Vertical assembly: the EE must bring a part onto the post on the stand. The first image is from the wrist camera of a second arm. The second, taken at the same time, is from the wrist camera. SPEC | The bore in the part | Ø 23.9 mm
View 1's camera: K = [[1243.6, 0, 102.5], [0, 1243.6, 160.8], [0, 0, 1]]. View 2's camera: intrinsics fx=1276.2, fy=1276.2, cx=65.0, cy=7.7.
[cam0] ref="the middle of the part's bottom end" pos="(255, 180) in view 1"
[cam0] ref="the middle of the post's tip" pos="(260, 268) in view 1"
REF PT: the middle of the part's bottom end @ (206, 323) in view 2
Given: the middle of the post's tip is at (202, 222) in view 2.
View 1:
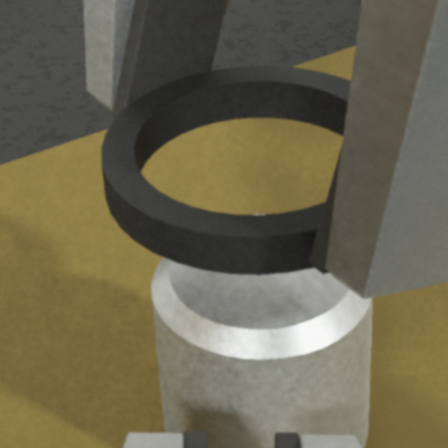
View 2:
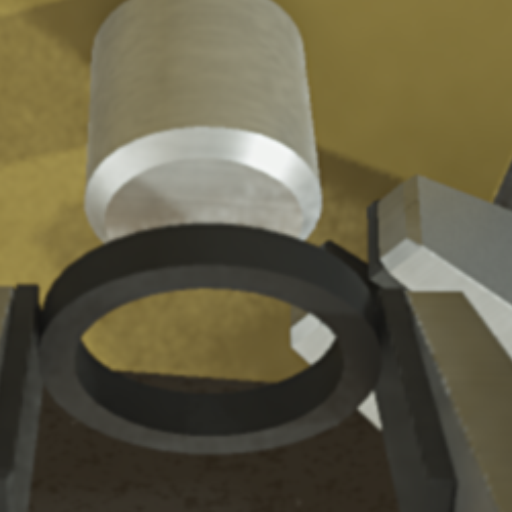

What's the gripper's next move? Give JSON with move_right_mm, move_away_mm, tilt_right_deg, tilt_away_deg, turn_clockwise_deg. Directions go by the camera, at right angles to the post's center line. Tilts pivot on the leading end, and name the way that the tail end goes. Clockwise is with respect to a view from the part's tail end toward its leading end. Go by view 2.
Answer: {"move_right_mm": 0.0, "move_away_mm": -0.2, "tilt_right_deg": 0, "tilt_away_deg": 0, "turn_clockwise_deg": 0}
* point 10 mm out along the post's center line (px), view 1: (258, 191)
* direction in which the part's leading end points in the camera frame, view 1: [0.09, 0.83, 0.55]
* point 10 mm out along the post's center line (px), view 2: (205, 309)
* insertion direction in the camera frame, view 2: [0.05, -0.68, 0.73]
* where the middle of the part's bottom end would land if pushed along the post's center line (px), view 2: (202, 224)
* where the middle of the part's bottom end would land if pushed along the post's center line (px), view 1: (258, 269)
